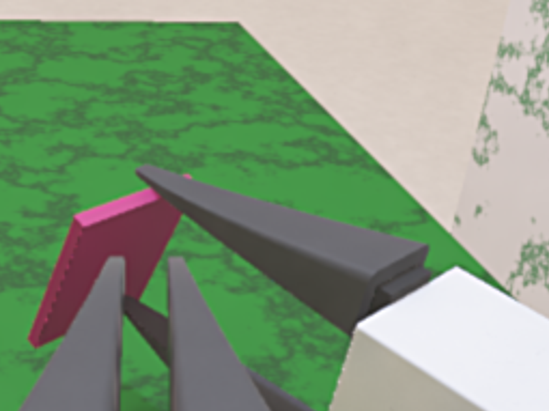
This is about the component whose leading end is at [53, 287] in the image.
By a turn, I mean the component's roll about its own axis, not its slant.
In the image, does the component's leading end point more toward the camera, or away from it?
Toward
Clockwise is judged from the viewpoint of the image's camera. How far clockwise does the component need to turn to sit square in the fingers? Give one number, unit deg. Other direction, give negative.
-16.3
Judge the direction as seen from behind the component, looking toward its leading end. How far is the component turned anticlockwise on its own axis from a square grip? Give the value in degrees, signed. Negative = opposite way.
16.3
